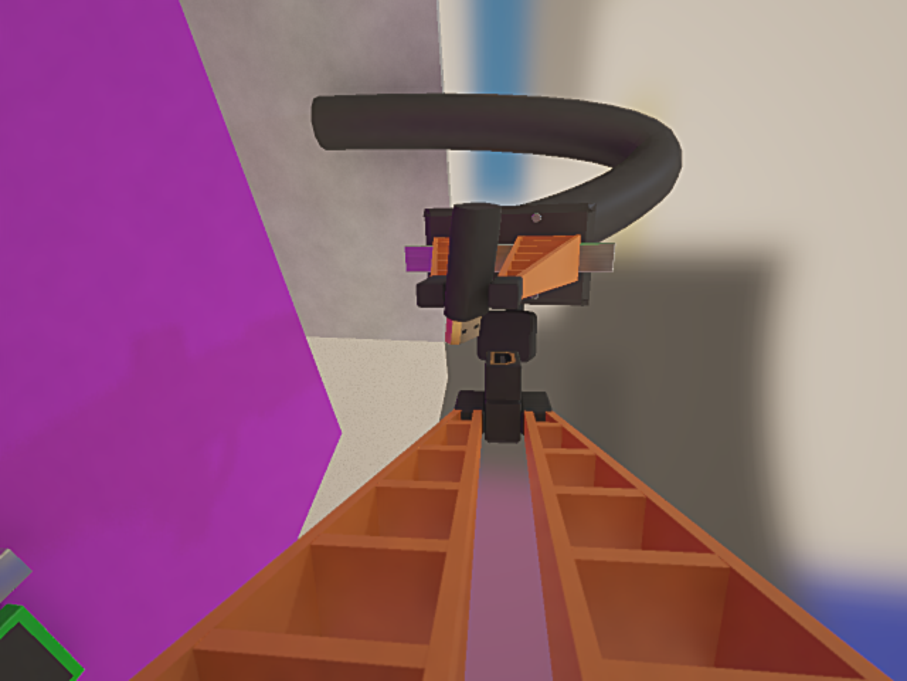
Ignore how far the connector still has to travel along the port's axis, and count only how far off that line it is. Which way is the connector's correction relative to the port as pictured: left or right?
Right
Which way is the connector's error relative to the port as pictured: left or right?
Left
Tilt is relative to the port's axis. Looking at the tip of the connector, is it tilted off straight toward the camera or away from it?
Away
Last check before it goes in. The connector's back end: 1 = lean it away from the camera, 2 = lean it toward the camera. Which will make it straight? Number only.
1
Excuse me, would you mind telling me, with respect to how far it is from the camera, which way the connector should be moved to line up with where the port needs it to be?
Nearer the camera
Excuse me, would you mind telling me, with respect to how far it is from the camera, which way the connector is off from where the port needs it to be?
Too far from the camera
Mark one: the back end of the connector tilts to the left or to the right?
right
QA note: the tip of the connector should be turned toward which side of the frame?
Right
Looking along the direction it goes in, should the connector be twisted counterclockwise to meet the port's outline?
Yes.
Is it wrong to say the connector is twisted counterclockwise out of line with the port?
Yes
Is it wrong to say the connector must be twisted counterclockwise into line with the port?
No
